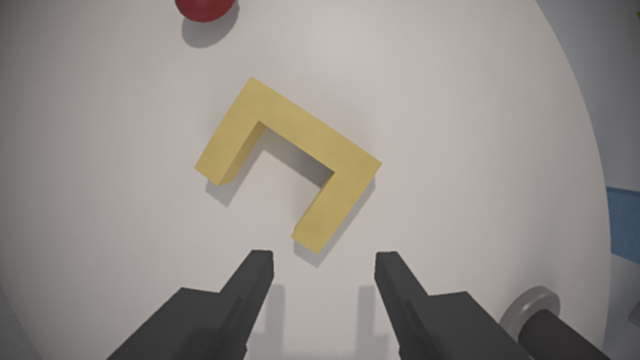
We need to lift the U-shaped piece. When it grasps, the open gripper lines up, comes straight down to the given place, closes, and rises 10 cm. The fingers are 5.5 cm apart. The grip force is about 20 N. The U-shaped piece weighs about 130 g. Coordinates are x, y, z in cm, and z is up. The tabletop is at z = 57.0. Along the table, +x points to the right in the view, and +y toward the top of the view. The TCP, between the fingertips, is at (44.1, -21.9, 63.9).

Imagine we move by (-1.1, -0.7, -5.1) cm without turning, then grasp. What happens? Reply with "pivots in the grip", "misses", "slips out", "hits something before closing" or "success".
slips out

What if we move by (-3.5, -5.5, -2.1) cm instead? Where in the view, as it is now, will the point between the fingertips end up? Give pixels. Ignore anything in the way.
(274, 322)
